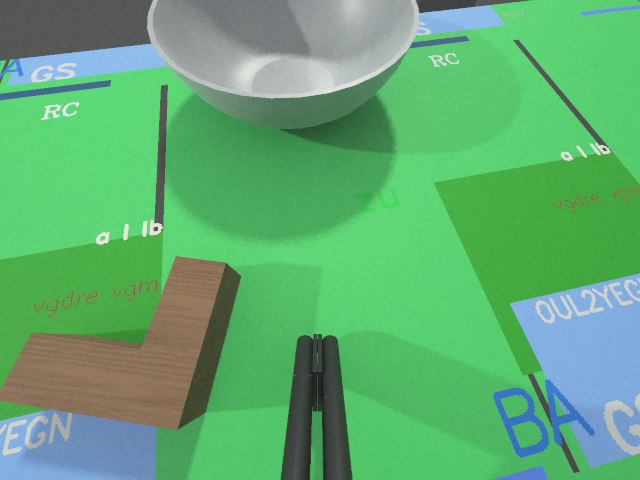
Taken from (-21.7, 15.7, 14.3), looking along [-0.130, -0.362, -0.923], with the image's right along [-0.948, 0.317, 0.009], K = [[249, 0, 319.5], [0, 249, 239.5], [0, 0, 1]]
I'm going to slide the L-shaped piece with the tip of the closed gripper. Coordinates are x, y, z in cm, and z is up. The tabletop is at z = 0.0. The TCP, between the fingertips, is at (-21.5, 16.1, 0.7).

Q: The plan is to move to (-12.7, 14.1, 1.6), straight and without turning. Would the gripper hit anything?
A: Yes.

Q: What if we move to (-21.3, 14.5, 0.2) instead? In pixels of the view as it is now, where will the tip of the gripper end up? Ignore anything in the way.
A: (304, 324)
